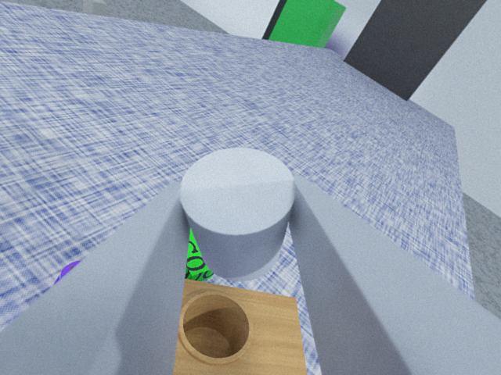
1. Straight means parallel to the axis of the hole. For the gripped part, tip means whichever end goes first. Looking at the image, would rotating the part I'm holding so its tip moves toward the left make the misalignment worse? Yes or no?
No
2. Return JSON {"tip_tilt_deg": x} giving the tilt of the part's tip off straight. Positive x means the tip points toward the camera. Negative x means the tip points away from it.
{"tip_tilt_deg": -17}
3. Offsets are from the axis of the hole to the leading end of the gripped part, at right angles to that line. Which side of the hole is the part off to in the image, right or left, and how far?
Left, 3 mm
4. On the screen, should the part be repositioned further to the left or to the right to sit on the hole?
It should be repositioned further to the right.
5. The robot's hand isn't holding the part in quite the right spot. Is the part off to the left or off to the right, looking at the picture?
It's off to the left.
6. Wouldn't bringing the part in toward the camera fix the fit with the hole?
No
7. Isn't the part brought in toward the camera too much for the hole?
Yes
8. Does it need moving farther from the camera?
Yes.
